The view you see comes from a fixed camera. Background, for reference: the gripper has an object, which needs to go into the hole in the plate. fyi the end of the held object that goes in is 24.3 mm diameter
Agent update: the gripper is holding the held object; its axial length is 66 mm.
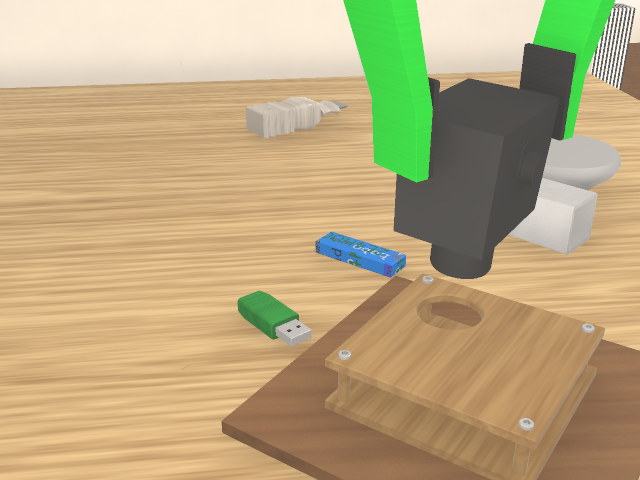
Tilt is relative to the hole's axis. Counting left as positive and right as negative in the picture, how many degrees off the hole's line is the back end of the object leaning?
-2.9°
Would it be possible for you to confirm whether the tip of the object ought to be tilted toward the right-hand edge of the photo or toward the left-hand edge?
It ought to be tilted toward the right-hand edge.
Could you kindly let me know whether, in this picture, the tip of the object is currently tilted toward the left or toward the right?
The tip is tilted toward the left.
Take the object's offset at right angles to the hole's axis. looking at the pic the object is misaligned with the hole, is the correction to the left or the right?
to the left
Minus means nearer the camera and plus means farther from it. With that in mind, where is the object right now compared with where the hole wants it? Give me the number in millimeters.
-5.9 mm
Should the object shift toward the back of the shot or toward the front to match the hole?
Toward the back
